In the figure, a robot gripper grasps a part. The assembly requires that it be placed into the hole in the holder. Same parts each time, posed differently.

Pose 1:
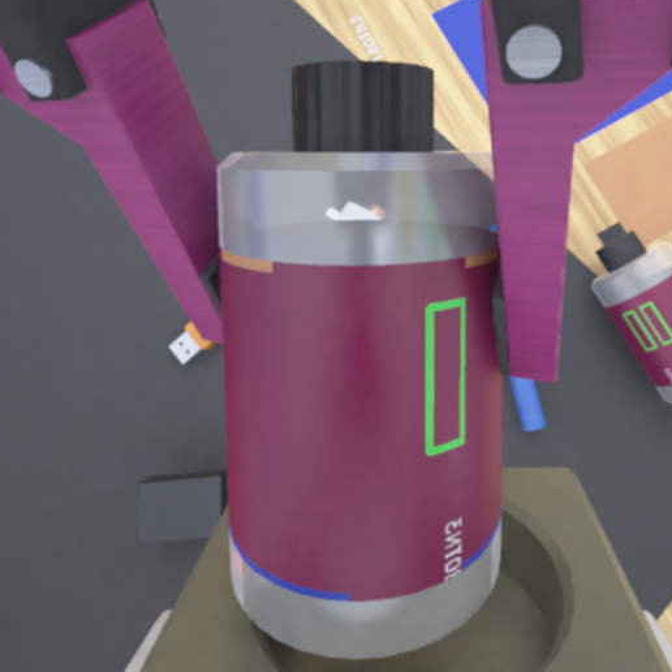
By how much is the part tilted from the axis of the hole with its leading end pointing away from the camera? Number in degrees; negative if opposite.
0
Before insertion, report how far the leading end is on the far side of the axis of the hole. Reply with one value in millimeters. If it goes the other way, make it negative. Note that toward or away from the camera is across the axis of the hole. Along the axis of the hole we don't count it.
-2.4

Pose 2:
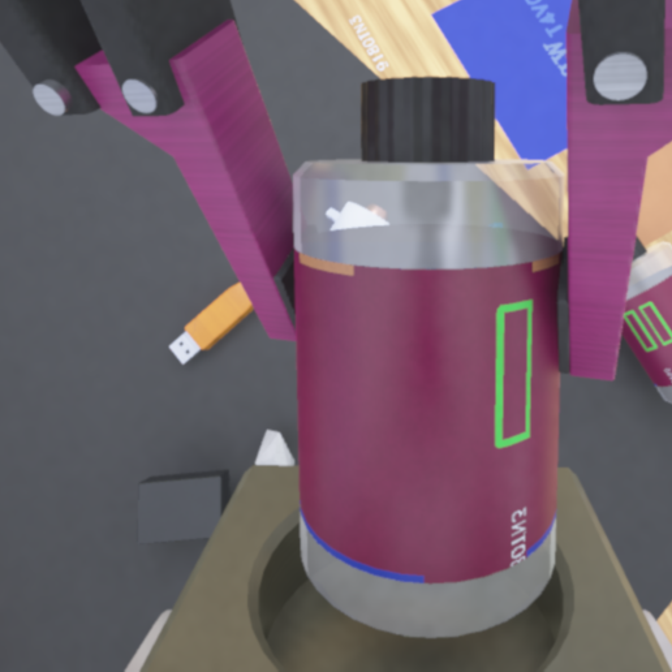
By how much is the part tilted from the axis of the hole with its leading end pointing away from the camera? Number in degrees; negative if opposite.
0
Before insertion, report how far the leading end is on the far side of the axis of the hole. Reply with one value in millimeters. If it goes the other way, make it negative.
2.1
